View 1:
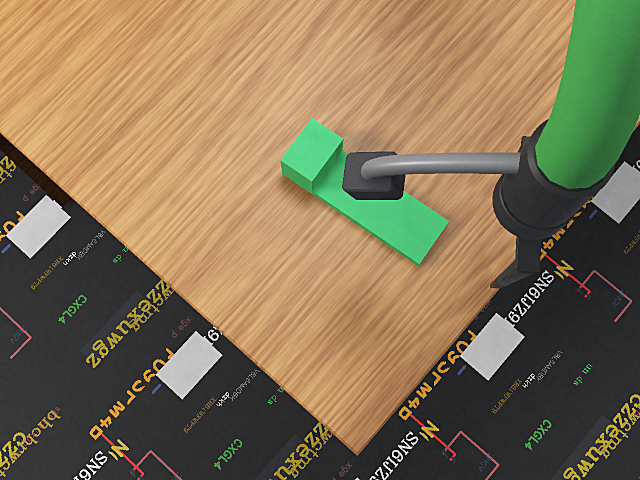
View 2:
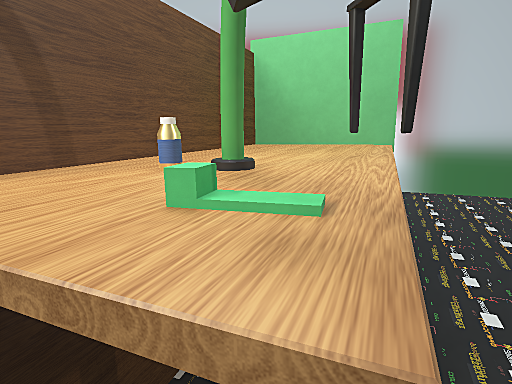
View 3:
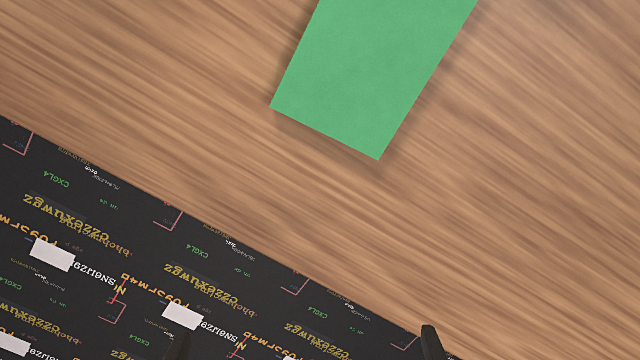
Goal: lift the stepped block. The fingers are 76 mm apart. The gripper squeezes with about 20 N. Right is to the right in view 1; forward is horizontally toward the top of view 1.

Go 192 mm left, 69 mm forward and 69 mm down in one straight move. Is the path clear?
No.
